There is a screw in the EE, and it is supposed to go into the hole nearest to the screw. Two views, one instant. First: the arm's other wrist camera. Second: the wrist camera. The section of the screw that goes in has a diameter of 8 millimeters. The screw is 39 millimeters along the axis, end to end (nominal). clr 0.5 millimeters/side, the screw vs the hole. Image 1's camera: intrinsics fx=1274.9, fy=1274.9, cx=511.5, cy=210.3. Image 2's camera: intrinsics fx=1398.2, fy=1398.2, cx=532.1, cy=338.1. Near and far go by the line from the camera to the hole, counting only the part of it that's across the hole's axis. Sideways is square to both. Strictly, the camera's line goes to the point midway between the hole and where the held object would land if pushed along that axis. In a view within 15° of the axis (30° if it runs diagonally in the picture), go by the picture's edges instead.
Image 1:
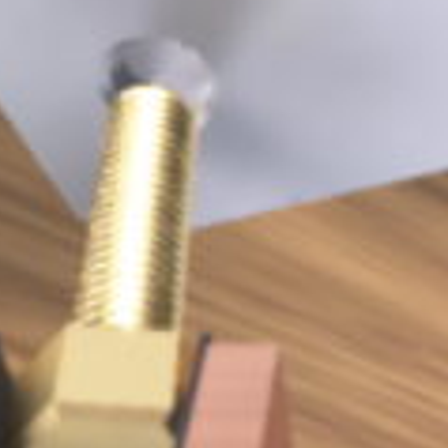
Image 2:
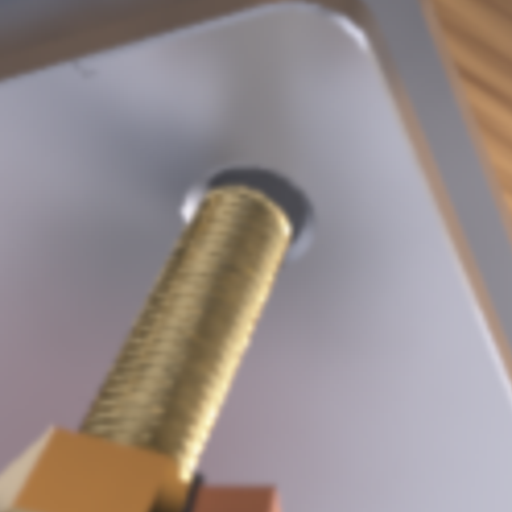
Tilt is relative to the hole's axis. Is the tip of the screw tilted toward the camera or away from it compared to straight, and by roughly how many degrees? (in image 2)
Toward the camera, 2°
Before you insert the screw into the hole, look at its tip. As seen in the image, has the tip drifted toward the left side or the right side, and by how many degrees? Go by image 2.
The right side, 6 degrees
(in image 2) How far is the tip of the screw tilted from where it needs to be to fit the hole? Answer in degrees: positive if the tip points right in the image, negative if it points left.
+6°
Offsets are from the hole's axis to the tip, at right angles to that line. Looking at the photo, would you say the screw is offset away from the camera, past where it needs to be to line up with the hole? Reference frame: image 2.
No
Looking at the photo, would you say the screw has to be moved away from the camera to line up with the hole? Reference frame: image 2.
Yes
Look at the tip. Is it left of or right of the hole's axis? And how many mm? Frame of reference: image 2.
left, 0.5 mm
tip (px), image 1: [154, 120]
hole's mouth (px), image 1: [158, 86]
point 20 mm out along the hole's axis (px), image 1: [107, 239]
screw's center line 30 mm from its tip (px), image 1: [120, 376]
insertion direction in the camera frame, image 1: [-0.01, -0.67, 0.74]
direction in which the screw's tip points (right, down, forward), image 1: [-0.13, -0.66, 0.74]
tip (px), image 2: [242, 225]
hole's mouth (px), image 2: [250, 218]
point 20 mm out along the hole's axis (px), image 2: [208, 377]
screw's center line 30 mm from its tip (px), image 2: [114, 495]
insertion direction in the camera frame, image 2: [-0.01, -0.64, 0.77]
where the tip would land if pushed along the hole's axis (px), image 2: [248, 204]
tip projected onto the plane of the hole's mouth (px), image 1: [161, 99]
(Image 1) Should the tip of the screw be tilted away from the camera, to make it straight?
No
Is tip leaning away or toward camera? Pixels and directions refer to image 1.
away
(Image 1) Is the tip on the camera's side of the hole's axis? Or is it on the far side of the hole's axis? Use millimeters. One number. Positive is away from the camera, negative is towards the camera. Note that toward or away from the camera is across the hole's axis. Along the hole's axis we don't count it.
1.3
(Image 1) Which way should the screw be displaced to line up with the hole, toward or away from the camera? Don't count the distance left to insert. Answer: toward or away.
toward
